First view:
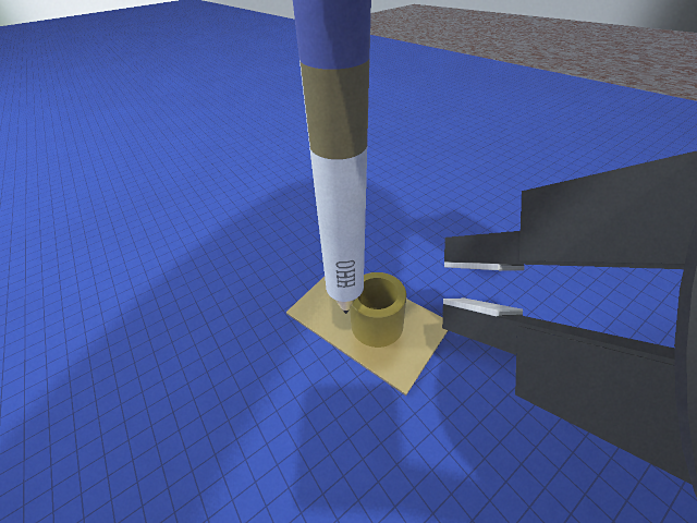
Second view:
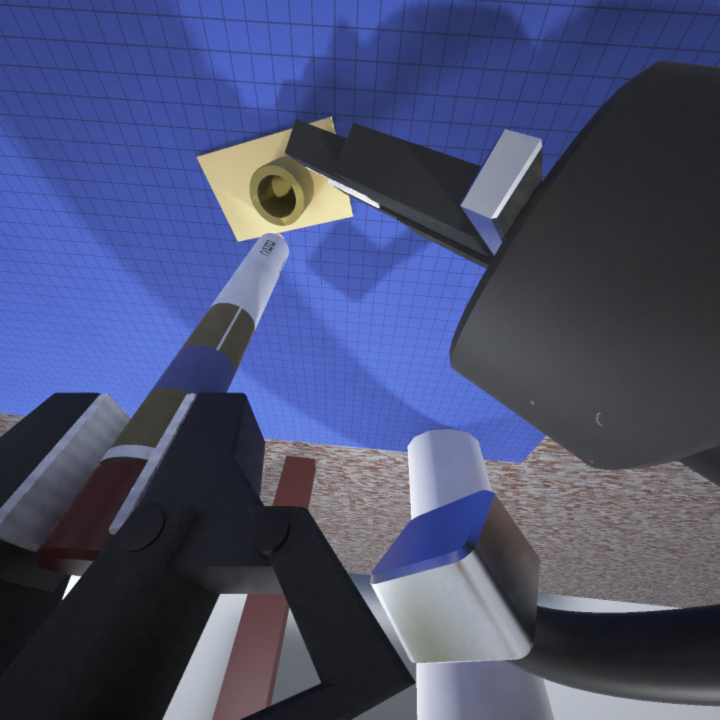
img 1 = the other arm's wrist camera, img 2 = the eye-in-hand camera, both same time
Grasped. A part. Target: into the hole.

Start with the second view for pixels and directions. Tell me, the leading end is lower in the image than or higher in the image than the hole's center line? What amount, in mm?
Lower, 17.4 mm
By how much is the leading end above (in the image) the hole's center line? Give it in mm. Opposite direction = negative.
-17.4
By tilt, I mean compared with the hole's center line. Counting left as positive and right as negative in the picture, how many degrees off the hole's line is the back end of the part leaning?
-4.3°
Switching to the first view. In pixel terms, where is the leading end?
[346, 312]
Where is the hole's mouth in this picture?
[377, 292]
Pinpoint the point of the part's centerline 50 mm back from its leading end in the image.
[342, 226]
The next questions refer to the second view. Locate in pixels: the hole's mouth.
[276, 197]
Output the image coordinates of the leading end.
[281, 234]
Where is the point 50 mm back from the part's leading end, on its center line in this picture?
[255, 280]
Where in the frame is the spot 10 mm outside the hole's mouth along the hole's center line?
[270, 202]
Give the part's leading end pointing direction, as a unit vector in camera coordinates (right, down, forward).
[0.00, -0.67, 0.74]
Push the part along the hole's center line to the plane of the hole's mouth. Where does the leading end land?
[281, 234]
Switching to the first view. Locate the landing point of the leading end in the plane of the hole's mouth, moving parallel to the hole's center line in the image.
[346, 312]
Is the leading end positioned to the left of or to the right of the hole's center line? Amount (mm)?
Left, 14.2 mm
